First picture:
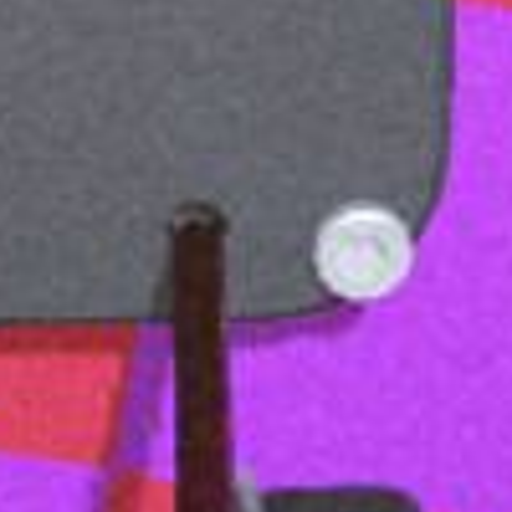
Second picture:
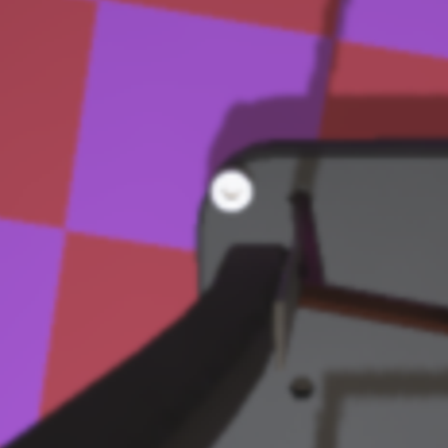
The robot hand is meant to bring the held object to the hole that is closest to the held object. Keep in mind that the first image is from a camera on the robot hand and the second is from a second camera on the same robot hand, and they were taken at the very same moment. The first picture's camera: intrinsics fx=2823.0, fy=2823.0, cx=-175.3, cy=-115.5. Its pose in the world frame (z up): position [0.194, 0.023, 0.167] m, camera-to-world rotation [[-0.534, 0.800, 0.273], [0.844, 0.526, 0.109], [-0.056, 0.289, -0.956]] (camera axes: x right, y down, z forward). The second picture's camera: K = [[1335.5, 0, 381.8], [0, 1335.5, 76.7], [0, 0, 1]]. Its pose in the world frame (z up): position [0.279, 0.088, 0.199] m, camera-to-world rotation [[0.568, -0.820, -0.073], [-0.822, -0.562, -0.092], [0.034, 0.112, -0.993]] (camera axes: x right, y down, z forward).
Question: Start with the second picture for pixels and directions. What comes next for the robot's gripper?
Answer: Swing the held object's rear end 3 degrees left, pivoting on its leading end. Roll it 12 degrees counterclockwise, as seen from its rear end. Then guide it straight in.
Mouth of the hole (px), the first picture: [197, 228]
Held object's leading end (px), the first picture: [197, 241]
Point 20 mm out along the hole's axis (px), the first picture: [223, 381]
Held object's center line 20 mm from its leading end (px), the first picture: [203, 397]
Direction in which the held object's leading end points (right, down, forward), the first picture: [0.11, -0.29, 0.95]
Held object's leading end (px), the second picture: [300, 199]
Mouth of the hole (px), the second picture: [300, 197]
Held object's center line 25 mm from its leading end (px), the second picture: [306, 240]
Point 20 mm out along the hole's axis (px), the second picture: [296, 229]
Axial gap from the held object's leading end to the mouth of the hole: 1.8 mm
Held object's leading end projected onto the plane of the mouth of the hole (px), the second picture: [301, 196]
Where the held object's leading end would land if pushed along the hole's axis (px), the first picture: [195, 229]
